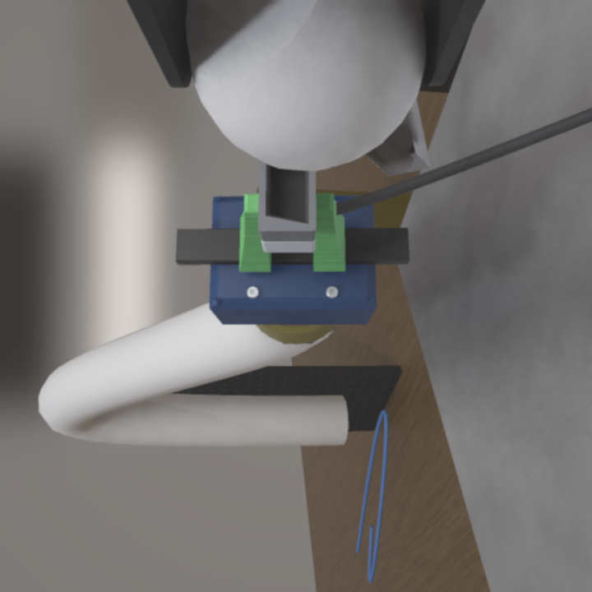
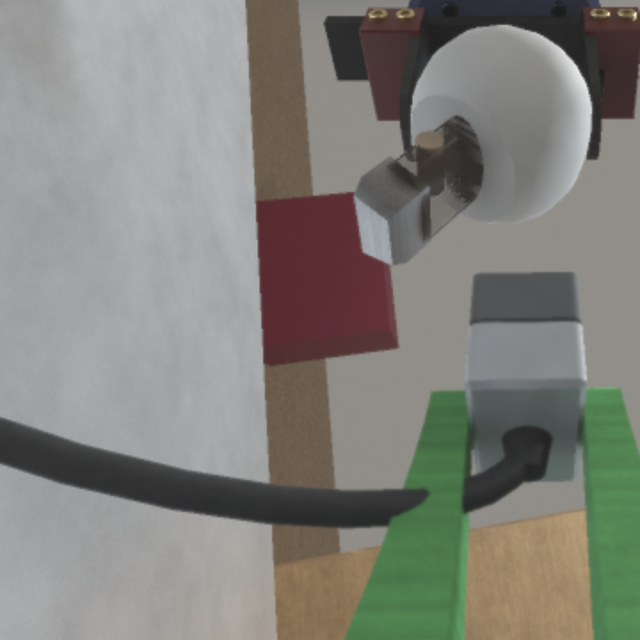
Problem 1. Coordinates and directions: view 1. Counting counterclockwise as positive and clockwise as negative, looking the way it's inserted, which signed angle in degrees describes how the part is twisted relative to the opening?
8°
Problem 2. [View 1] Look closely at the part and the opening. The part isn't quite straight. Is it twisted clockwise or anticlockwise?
anticlockwise
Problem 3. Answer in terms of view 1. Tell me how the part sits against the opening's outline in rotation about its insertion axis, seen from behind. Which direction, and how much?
Counterclockwise, 8 degrees
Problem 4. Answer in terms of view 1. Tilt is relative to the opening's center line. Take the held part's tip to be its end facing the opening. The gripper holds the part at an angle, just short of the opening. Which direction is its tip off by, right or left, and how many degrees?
Right, 34 degrees
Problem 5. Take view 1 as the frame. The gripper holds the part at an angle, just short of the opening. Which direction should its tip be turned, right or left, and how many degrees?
Left, 34 degrees
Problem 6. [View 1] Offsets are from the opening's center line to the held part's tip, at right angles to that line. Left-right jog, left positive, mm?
33 mm
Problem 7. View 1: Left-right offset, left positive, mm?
-33 mm
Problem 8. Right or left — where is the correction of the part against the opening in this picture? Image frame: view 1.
Left
